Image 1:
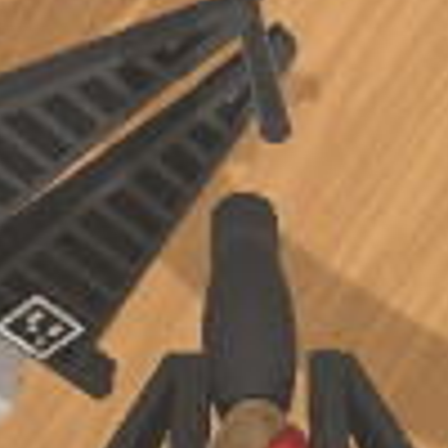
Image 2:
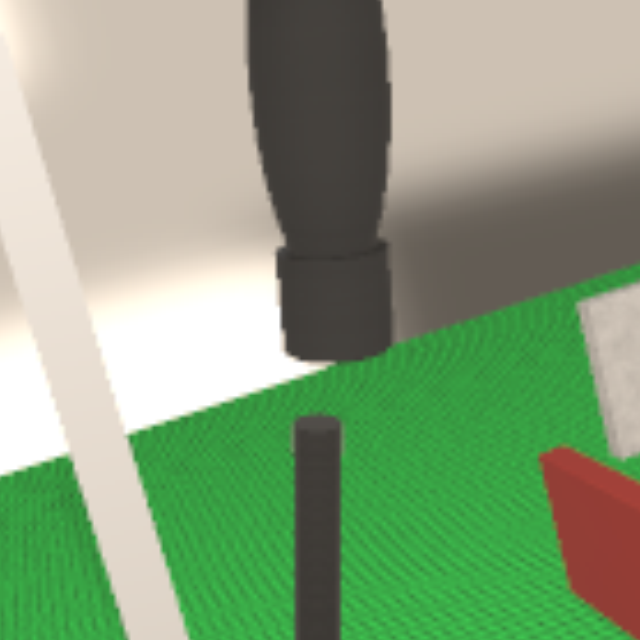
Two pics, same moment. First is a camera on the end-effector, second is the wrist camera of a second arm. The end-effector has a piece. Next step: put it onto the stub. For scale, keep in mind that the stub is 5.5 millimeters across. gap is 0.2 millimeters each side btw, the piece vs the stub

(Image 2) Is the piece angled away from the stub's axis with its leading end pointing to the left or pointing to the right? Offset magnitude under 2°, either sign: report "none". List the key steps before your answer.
Leading end at [339, 346]
30 mm back along its center line: [316, 42]
If it were straight, that would be at [340, 41]
The difference has a component of 23.9 px to the left
At about 10.7 px/mm, that's 23.9 / 10.7 = 2.2 mm
Its rear end leans asin(2.2 / 30) = 4° that way, so its leading end points to the right
Final answer: right

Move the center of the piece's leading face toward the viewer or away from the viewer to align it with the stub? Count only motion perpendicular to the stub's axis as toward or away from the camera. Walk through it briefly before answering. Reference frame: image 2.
Image 2: leading end at [339, 346], stub at [317, 422]
Image 1: leading end at [243, 219], stub at [275, 130]
Let g be the gap along the axis, d the offset away from image 2's camera, and s the offset to the right in image 2
s ≈ 2.3 mm
In image 2 it looks 7.5 mm out along the axis: 0.94 g + 0.35 d = 7.5
In image 1 it looks -8.4 mm across the axis (right is positive): 0.87 d + 0.5 s = -8.4
Solving: g = 12.1 mm, d = -11.0 mm
Final answer: away
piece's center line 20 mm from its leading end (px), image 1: [247, 298]
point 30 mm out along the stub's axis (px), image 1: [301, 240]
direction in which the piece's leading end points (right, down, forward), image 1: [-0.05, -0.38, 0.92]
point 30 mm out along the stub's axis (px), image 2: [317, 158]
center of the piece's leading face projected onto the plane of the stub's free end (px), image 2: [338, 460]
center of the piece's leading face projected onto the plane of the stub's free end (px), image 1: [236, 176]
